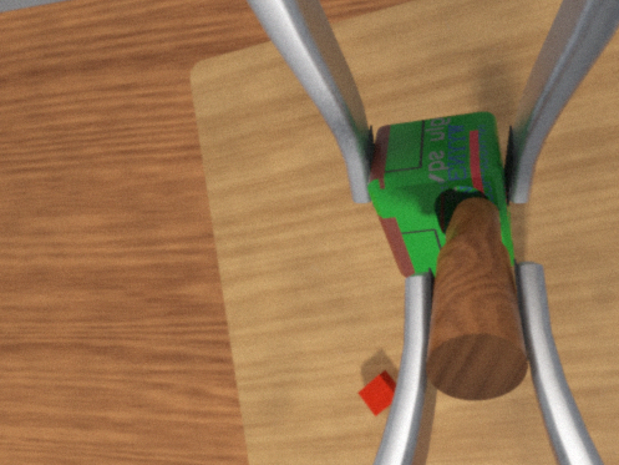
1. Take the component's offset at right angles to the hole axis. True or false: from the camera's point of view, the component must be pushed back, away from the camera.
False
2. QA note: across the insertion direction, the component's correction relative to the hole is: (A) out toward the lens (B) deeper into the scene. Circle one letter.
A
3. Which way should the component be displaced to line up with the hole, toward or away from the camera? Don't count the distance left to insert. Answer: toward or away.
toward
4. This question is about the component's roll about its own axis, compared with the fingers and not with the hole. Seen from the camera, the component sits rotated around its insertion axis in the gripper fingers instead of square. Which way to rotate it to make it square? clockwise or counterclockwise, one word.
counterclockwise
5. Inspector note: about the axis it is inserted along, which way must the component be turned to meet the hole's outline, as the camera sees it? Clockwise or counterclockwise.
counterclockwise
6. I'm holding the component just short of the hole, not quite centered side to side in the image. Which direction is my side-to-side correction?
Leftward.
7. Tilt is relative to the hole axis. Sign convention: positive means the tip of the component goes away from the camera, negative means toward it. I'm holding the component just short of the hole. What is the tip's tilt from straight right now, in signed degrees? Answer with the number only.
9.4
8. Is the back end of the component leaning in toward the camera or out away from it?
toward
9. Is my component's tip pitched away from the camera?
Yes.
